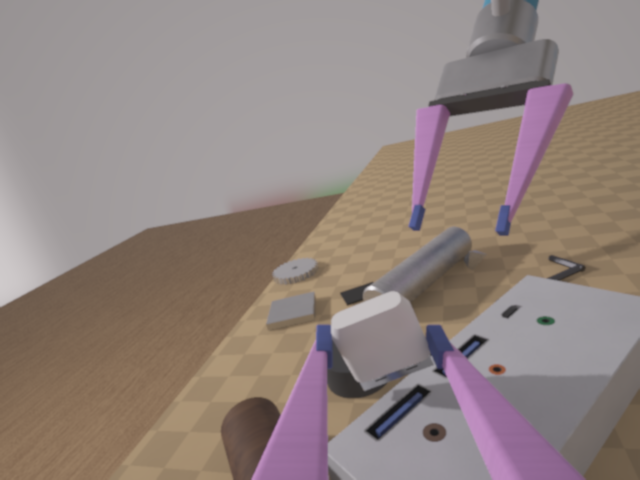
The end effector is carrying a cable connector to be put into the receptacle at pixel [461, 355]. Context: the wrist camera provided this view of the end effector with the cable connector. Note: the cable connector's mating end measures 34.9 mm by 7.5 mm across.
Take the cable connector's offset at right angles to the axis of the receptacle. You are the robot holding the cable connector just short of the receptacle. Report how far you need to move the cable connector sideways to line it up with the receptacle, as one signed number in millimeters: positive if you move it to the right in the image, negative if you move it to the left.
+32.0 mm
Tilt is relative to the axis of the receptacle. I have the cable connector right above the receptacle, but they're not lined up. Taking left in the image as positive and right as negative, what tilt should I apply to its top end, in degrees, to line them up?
-9°
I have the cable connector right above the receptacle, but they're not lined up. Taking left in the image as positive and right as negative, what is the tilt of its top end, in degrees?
9°
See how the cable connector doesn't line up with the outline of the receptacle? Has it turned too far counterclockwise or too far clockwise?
clockwise
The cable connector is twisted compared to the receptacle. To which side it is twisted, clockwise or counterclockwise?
Clockwise
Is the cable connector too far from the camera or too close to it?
Too close to the camera, by 18.5 mm.
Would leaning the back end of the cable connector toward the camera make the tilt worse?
Yes
